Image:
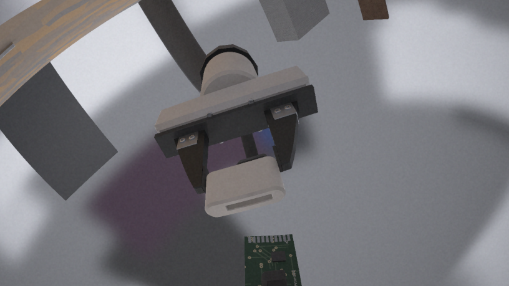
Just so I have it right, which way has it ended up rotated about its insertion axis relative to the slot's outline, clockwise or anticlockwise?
Clockwise
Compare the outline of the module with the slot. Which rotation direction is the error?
Clockwise
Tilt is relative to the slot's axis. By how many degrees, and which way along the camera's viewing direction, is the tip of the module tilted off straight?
3.9° away from the camera
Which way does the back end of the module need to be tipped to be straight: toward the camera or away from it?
The back end needs to be tipped away from the camera.
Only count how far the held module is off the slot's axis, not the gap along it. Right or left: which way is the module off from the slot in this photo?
It's off to the right.
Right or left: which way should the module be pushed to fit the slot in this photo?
It should be pushed to the left.
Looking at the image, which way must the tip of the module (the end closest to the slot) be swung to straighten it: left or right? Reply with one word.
left
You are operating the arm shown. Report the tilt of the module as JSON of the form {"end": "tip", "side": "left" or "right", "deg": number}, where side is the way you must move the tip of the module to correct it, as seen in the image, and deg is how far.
{"end": "tip", "side": "left", "deg": 2.8}
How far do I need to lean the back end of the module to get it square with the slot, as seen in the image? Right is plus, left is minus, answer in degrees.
2.8°
